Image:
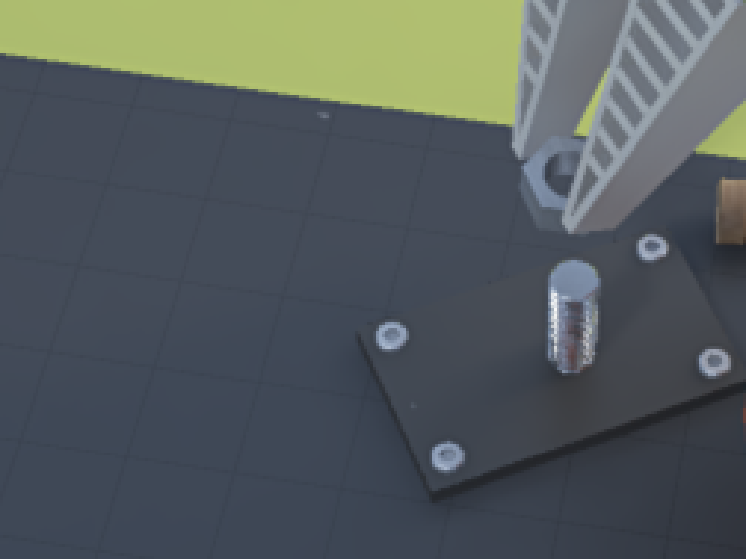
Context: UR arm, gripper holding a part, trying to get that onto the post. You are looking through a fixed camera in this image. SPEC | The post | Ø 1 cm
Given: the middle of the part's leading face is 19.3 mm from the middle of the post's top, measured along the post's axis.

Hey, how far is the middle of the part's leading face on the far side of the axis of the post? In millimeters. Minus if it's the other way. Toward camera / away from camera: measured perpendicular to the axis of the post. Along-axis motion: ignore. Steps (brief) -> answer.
Lower end at [566, 197], post at [574, 279]
Gap along the axis ≈ 19.3 mm
Pushed straight on, it lands at [564, 257]
Its miss has a component of 22.1 px further from the camera
Scale that way ≈ 4.12 px/mm
Offset = 22.1 / 4.12 = 5.4 mm
So: 5.4
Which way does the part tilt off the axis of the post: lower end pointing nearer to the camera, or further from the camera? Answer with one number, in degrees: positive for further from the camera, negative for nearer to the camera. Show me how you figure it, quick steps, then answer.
Lower end at [566, 197]
10 mm back along its center line: [571, 170]
If it were straight, that would be at [567, 165]
The difference has a component of 4.4 px nearer to the camera
At about 4.14 px/mm, that's 4.4 / 4.14 = 1.1 mm
Its top leans asin(1.1 / 10) = 6° that way, so its lower end points further from the camera
So: 6
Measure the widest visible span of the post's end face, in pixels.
49
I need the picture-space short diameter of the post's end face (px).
40
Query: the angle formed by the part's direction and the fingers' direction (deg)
24
